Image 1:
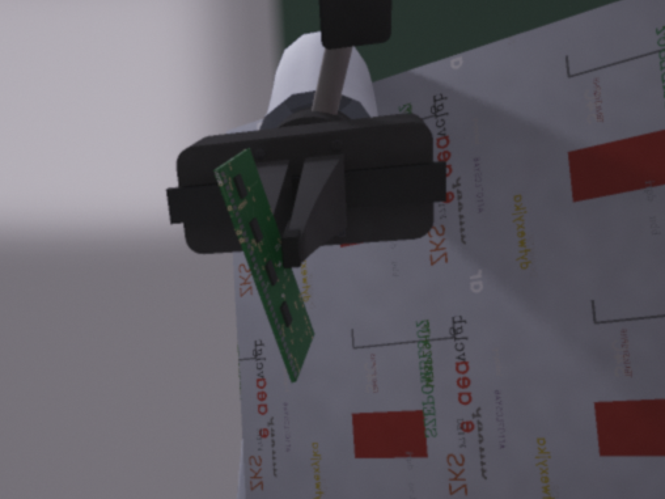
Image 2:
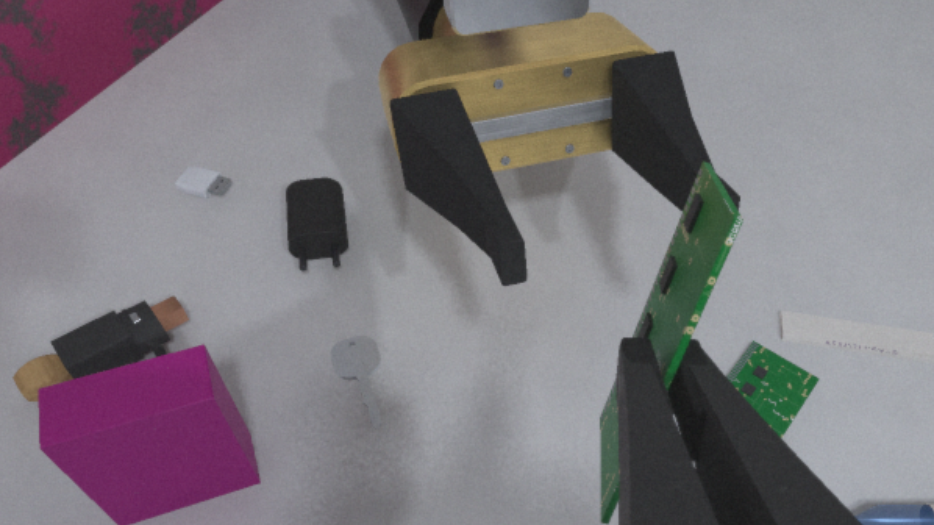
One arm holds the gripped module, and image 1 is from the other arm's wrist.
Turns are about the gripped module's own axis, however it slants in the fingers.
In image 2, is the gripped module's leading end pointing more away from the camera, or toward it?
away

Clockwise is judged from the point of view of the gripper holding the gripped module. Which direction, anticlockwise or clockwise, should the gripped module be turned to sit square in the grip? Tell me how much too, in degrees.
15 degrees anticlockwise

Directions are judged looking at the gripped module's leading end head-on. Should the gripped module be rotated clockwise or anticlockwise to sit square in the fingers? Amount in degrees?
15 degrees clockwise

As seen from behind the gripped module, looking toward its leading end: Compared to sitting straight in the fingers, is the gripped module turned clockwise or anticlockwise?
clockwise

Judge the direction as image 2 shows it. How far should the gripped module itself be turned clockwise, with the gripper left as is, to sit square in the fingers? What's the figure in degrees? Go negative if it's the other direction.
-15
